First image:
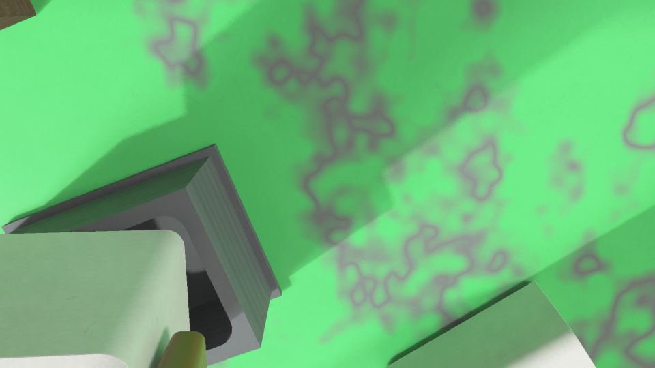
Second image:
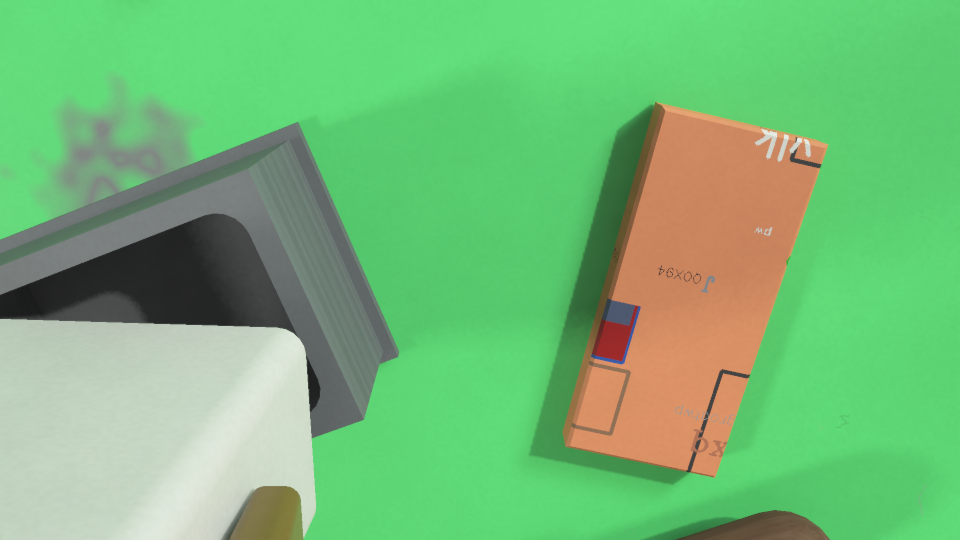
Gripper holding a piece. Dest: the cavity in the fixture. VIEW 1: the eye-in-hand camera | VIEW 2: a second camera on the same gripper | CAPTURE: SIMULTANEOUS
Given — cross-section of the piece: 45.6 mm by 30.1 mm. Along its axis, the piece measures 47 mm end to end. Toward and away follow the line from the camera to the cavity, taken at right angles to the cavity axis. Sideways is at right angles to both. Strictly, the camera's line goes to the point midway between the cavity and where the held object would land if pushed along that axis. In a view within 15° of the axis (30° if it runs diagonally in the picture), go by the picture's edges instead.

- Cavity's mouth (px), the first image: (108, 312)
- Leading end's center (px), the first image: (73, 302)
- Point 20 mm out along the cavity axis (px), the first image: (70, 365)
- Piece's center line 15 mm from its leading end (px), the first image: (46, 339)
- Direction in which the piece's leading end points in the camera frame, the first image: [-0.09, -0.25, 0.96]
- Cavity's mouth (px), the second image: (132, 365)
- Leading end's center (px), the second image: (147, 425)
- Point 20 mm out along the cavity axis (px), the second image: (70, 429)
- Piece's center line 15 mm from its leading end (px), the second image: (93, 484)
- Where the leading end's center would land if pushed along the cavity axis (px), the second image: (164, 403)
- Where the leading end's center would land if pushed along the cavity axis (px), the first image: (86, 287)
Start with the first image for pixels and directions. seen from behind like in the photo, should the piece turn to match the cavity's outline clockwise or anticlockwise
anticlockwise
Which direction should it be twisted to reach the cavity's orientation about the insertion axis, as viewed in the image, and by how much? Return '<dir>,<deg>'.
counterclockwise,21
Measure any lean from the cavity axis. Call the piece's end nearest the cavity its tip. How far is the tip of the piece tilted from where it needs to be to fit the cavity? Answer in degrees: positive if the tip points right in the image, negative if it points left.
-3°
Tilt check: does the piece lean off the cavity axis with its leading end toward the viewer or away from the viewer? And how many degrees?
4° away
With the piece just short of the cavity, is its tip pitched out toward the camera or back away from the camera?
Back away from the camera
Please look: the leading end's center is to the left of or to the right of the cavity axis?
Left
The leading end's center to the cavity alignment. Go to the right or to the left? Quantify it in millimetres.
6.9 mm right
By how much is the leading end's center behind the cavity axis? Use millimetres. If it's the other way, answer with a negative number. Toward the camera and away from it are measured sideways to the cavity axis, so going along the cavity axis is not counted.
-2.1
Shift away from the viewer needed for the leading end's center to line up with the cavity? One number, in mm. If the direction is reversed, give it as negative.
+2.1
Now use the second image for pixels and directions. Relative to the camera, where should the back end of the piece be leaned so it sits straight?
Toward the camera
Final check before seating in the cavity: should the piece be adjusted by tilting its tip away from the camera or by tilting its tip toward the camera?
It should be adjusted by tilting its tip 5° away from the camera.
